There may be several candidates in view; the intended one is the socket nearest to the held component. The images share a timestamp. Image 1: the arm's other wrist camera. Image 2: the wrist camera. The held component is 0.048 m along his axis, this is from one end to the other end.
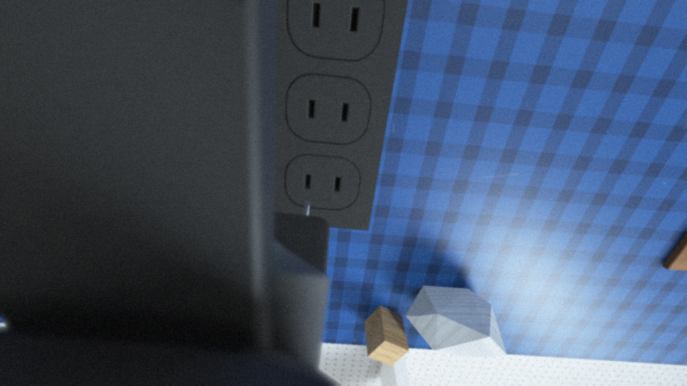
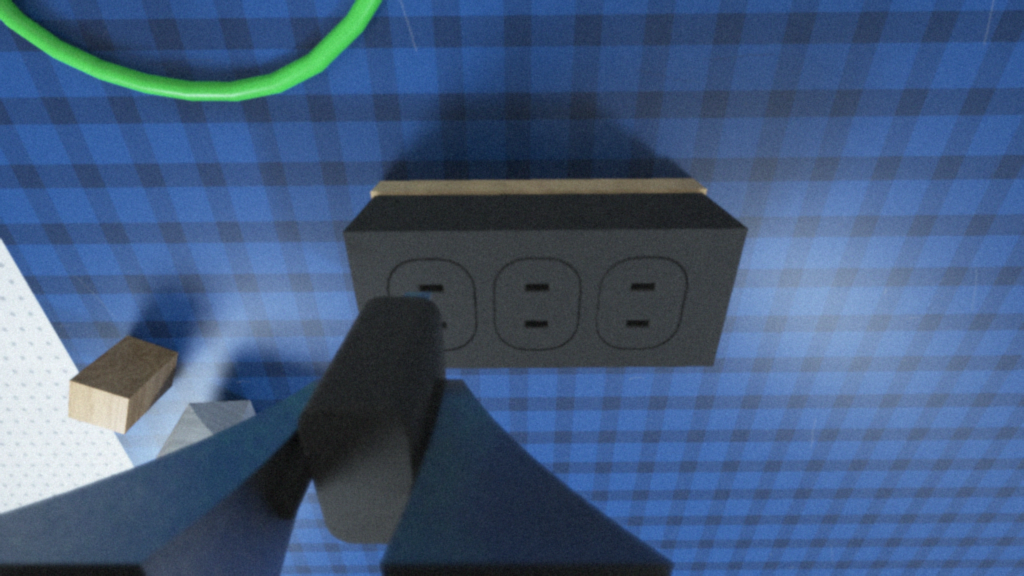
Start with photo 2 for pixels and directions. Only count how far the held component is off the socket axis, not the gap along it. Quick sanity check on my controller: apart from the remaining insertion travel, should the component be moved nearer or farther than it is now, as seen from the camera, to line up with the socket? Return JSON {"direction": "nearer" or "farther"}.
{"direction": "farther"}
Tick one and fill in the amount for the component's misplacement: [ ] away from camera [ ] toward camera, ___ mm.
Toward camera, 10.5 mm
